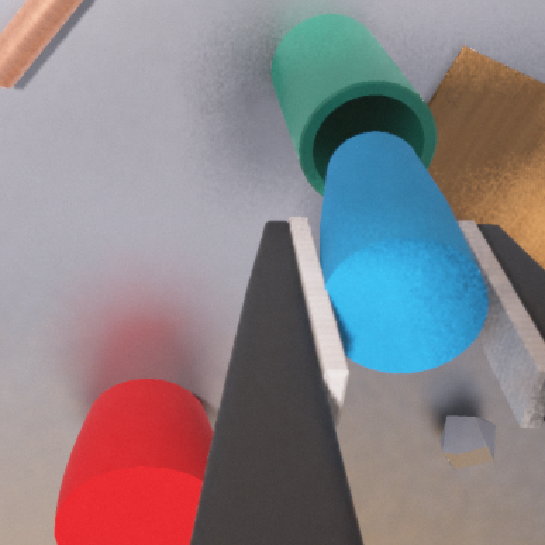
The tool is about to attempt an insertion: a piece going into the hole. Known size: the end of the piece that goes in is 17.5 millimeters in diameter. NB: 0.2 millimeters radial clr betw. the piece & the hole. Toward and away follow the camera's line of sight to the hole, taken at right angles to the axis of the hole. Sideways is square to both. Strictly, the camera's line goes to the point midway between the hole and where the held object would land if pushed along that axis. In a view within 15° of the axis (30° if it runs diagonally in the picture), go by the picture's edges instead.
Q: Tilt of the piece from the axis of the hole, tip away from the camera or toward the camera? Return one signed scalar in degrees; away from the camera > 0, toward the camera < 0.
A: 4
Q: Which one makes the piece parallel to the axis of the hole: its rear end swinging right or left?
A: Right
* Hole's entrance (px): (368, 147)
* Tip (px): (373, 174)
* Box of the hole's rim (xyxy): [312, 94, 423, 196]
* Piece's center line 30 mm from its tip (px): (397, 283)
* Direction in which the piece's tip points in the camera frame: [0.10, -0.46, 0.89]
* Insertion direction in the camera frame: [-0.03, -0.47, 0.88]
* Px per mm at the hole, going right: 6.4
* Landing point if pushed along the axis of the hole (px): (361, 151)
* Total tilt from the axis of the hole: 8 degrees
